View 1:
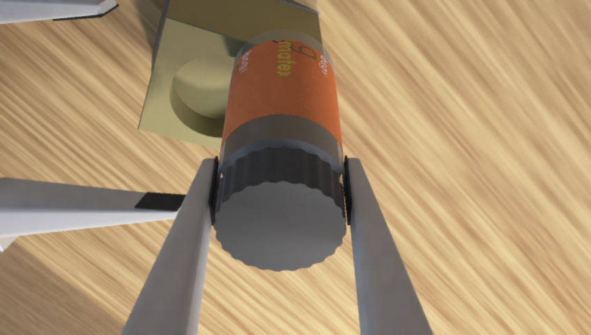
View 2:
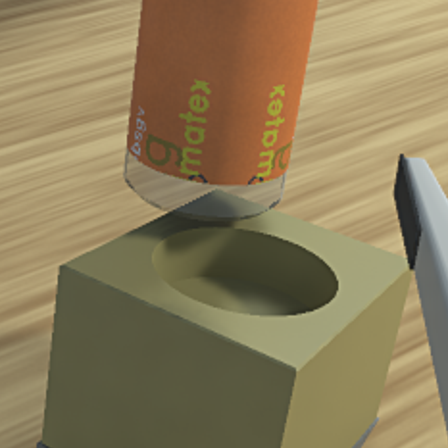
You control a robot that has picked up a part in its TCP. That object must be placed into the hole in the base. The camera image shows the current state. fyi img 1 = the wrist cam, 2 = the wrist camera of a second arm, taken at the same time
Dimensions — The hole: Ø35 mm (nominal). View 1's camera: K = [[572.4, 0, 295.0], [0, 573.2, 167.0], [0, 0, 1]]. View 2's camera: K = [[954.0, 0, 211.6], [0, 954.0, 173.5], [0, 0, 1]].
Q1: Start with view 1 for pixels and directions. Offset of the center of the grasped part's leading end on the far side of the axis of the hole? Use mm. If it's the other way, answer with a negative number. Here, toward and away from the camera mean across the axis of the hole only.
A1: -15.0

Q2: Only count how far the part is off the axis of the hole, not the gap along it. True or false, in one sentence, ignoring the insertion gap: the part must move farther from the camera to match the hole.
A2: True, it must move farther from the camera.

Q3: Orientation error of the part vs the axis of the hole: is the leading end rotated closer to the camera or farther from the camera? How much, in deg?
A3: 0°

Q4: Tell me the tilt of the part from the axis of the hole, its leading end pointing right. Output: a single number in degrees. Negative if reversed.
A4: +2

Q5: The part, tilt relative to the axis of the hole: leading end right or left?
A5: Right
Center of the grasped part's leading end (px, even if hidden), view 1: [283, 72]
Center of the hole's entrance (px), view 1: [220, 98]
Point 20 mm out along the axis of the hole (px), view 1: [216, 134]
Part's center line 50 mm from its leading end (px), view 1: [281, 174]
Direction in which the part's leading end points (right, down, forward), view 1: [0.00, -0.66, 0.75]
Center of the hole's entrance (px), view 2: [245, 268]
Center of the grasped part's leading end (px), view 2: [202, 189]
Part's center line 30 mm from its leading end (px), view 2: [222, 50]
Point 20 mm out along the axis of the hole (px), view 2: [263, 168]
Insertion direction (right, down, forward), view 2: [-0.15, 0.92, 0.36]
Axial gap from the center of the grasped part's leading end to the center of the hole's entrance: 4.6 mm
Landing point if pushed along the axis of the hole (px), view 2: [199, 209]
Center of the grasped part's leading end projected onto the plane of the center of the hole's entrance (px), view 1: [283, 64]
